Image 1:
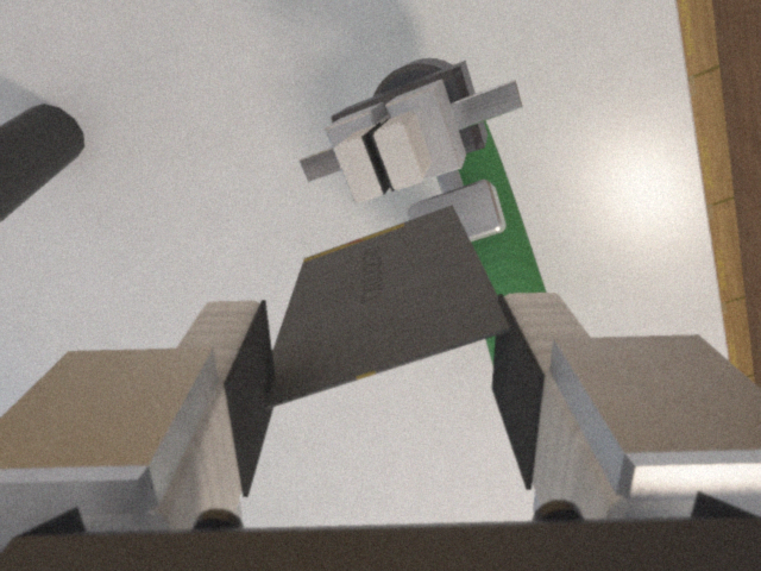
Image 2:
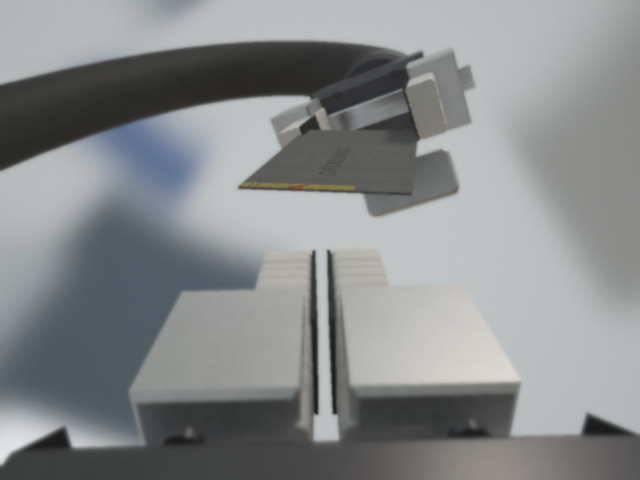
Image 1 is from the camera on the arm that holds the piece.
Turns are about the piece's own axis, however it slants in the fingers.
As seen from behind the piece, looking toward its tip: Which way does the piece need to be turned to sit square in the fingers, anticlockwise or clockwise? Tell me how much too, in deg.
19.0° clockwise
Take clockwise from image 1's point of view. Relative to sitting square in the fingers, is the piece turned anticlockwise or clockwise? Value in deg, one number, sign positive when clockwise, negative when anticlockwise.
-19.0
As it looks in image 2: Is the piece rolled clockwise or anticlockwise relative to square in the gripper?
clockwise
